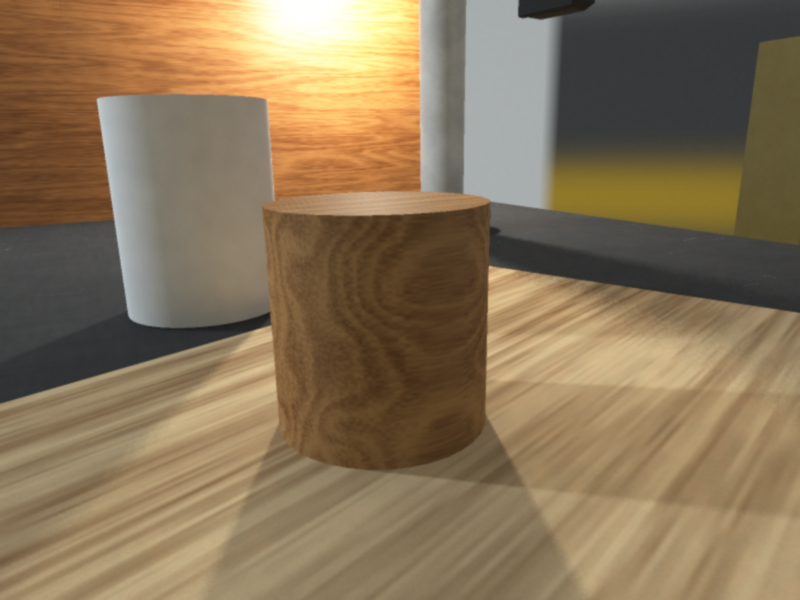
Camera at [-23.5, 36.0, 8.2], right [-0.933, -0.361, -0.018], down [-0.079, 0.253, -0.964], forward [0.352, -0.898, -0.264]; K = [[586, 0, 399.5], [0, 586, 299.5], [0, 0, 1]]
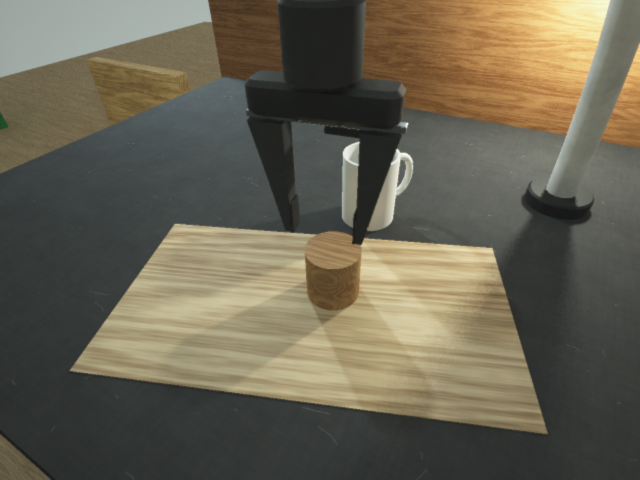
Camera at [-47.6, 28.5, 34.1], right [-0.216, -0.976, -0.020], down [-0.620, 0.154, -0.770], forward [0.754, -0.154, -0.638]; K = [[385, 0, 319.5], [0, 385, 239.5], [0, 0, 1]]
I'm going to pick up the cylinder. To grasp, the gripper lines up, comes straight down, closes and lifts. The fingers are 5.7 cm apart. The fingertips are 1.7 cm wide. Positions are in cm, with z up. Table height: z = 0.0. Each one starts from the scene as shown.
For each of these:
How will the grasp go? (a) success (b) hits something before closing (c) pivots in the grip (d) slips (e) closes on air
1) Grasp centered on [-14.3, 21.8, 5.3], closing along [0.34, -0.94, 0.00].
d
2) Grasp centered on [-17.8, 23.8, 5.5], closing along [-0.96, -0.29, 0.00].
d
